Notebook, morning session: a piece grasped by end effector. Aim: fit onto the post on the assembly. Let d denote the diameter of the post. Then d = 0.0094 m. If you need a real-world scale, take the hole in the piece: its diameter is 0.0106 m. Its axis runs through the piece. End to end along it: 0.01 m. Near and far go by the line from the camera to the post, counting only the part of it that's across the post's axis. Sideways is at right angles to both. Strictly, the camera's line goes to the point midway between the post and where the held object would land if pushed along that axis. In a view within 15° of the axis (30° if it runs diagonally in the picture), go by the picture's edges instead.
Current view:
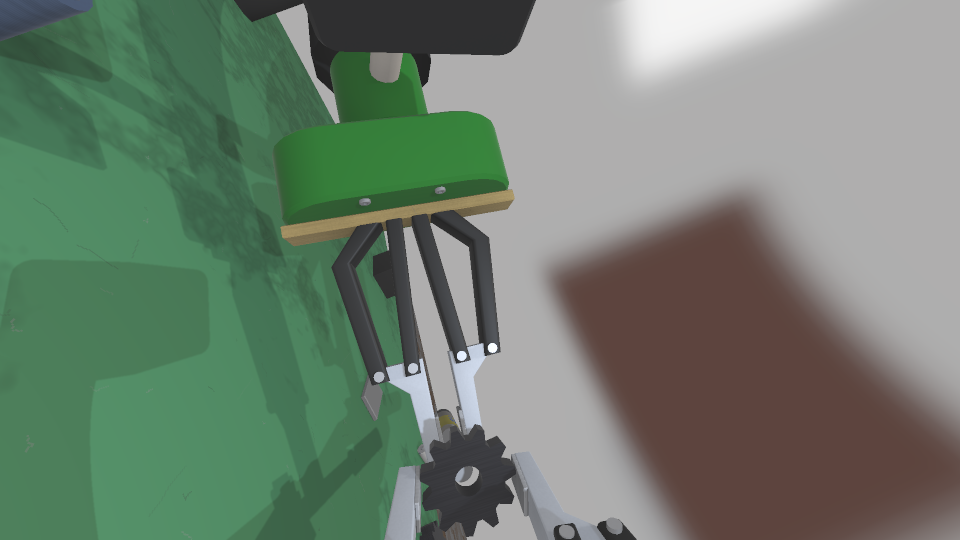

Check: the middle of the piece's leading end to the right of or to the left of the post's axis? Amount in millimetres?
Right, 1 mm
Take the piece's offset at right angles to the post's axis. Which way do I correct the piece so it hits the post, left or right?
left
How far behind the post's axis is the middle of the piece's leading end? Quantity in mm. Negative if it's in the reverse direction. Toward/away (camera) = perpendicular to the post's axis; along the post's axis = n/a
1
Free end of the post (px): [461, 469]
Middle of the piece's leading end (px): [466, 472]
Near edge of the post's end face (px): [457, 458]
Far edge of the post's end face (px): [465, 481]
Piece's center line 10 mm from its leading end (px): [468, 480]
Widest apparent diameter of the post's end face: 25 px
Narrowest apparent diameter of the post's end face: 22 px
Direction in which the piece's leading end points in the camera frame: [-0.13, 0.21, 0.97]
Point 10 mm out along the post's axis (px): [464, 477]
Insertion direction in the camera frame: [-0.16, 0.22, 0.96]
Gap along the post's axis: 2 mm
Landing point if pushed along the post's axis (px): [465, 470]
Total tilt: 2 deg
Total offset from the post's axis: 2 mm
